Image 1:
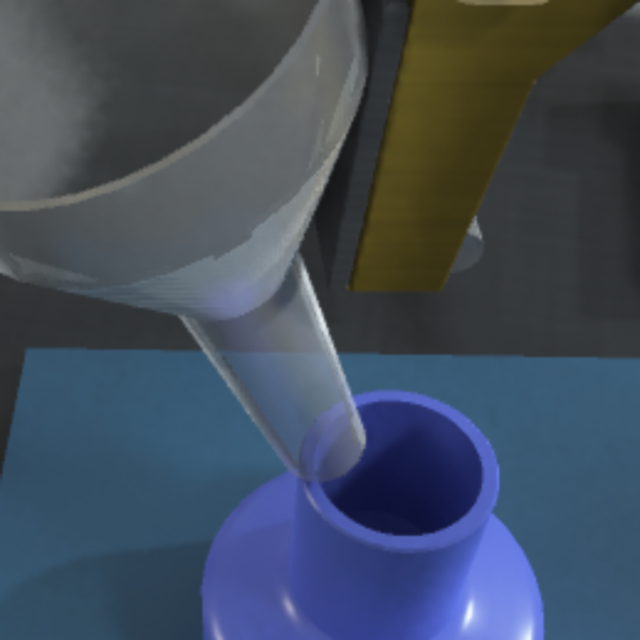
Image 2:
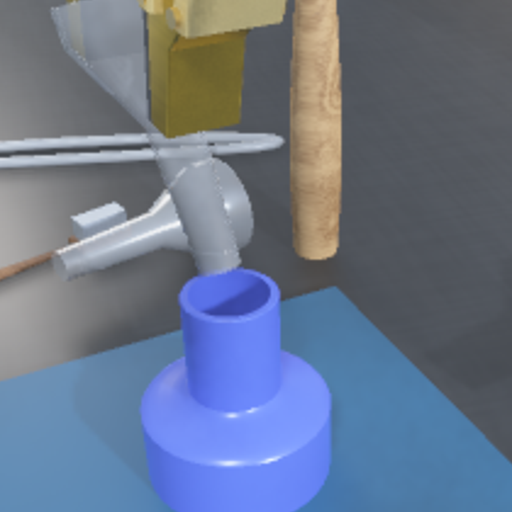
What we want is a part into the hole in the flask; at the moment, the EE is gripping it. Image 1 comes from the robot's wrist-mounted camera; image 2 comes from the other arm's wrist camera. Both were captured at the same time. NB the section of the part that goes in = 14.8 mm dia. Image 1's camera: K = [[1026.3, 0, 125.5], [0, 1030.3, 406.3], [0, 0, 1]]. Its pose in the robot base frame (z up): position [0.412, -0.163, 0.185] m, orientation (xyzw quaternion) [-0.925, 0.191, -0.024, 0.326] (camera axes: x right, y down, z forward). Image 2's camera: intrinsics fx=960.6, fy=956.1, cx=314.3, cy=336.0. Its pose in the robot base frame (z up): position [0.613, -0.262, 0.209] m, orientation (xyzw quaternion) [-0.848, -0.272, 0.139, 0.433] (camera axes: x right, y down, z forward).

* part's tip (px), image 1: x=322, y=442
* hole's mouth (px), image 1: x=397, y=465
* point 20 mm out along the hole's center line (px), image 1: x=418, y=371
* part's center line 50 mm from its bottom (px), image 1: x=202, y=216
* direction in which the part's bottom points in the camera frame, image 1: [0.39, 0.48, 0.79]
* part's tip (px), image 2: x=220, y=267
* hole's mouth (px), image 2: x=229, y=293
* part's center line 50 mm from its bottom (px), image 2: x=161, y=90
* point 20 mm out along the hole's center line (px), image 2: x=225, y=228
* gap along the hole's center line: 2.1 mm
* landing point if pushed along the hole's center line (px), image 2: x=220, y=273
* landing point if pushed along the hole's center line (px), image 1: x=321, y=451
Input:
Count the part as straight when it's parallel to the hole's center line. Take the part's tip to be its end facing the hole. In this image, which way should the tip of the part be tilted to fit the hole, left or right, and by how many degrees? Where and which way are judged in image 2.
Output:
Left, 14 degrees
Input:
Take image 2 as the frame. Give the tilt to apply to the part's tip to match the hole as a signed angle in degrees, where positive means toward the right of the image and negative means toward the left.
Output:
-14°
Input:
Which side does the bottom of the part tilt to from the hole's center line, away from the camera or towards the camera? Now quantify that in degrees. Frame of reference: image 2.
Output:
towards, 14°
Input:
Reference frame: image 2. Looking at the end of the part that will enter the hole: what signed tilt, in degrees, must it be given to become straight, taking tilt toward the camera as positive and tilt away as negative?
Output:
-14°
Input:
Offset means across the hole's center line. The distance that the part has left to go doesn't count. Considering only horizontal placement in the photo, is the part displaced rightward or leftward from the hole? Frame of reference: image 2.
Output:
It's displaced leftward.
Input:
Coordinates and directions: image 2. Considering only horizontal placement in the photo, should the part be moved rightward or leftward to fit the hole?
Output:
It should be moved rightward.
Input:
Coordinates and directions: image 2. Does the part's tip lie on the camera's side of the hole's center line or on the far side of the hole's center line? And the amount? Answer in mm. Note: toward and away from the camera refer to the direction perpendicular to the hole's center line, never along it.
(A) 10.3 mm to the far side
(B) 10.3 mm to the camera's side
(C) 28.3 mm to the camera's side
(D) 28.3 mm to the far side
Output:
A
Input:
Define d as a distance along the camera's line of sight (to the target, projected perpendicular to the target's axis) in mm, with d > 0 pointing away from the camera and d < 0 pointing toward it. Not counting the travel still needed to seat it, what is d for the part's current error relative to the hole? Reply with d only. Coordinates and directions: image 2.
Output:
10.3
